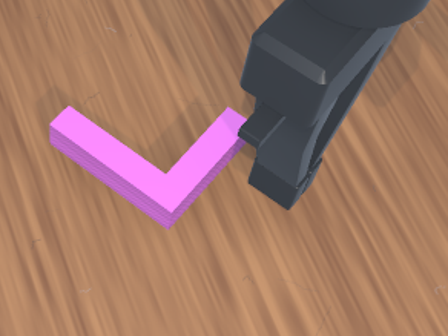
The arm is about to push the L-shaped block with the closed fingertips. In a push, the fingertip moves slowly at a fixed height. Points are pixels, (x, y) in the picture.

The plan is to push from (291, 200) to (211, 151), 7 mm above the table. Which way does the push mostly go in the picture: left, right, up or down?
left

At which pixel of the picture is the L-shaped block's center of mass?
(153, 163)

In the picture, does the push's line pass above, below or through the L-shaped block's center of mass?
Above it

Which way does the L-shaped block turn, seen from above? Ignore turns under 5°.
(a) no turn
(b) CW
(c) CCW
c
